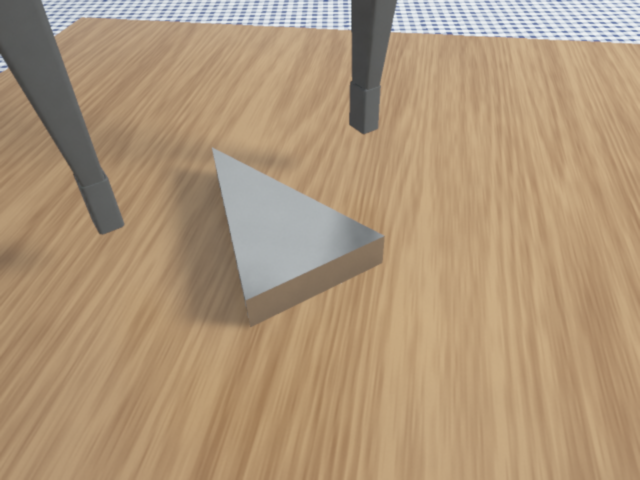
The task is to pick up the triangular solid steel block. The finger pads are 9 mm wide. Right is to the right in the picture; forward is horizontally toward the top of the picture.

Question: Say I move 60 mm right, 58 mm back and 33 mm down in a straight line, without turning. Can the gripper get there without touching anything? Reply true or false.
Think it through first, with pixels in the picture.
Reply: Path of the gripper's tip: [249, 169] to [404, 329]
Height above the table: 24 mm to -9 mm
After 67 mm, a finger hits the table at [458, 225].
Answer: false
